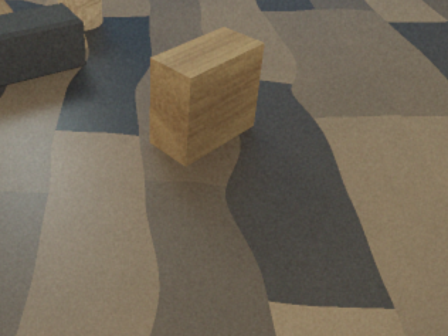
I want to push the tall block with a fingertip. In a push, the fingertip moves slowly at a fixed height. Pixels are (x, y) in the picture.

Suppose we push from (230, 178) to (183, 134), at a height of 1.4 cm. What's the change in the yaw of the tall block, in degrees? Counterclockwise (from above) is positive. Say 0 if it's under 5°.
-30
